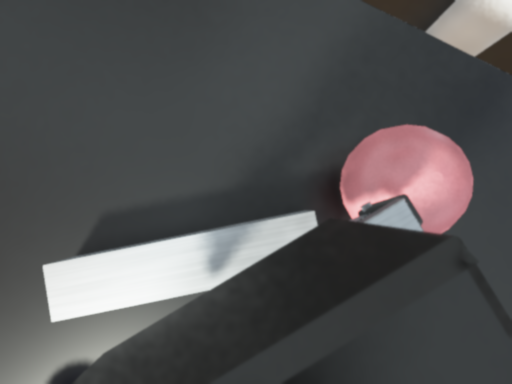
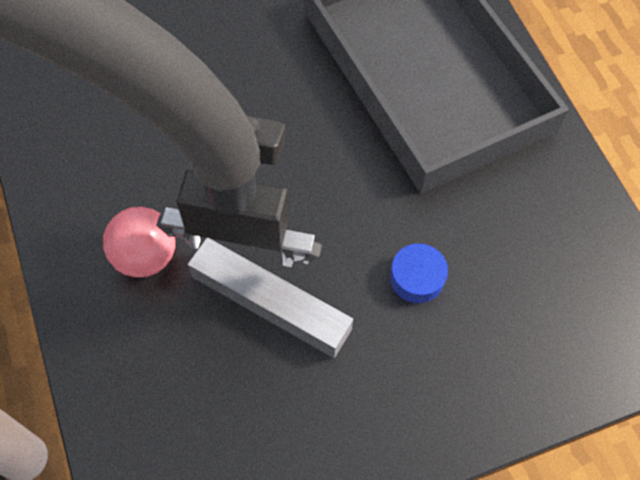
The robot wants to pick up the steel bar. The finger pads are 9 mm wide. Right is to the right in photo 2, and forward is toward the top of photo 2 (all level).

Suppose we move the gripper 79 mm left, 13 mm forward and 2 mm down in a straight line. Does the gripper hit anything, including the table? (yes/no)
yes
